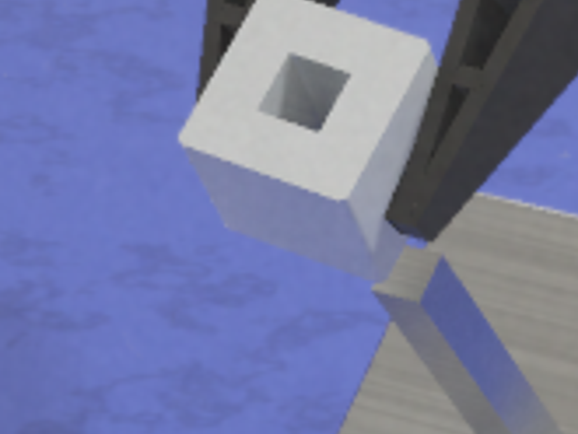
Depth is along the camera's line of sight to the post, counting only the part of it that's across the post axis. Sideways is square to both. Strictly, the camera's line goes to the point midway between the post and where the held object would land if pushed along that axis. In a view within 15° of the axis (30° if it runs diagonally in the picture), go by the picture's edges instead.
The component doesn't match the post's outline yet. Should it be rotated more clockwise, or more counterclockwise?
It should be rotated more counterclockwise.
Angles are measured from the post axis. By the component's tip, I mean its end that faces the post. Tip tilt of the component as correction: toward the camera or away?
As correction, the tip should be tilted 6° toward the camera.
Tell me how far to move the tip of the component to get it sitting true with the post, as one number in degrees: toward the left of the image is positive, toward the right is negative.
-5°
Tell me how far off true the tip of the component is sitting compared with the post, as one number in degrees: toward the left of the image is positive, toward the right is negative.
5°
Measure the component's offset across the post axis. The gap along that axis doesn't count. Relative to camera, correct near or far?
Far
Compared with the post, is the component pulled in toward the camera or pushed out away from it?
Pulled in
